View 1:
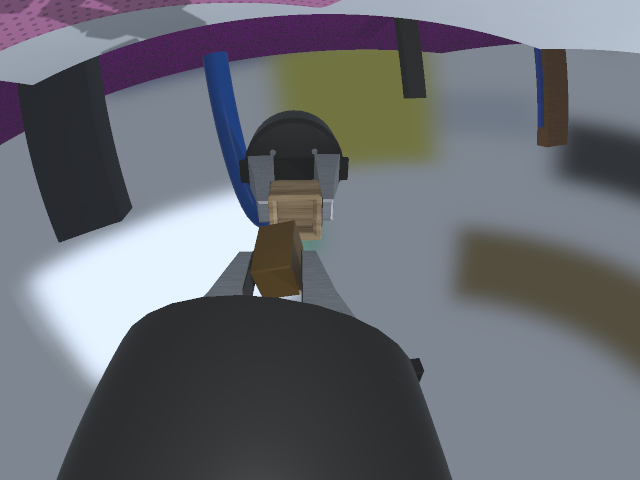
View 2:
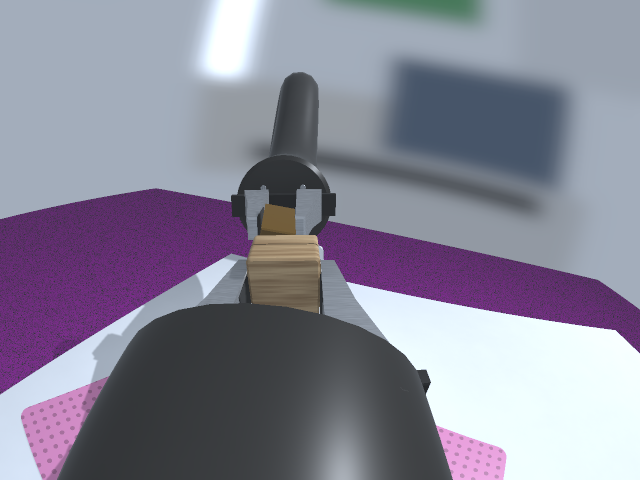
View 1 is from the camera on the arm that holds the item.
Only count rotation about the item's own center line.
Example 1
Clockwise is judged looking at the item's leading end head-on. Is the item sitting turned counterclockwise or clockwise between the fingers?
clockwise

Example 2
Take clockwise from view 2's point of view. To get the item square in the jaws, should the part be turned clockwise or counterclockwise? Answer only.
counterclockwise

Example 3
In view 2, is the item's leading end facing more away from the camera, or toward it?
toward

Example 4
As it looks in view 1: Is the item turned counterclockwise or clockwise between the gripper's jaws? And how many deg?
counterclockwise, 13 degrees

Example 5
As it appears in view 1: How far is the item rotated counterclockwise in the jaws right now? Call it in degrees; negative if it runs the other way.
13
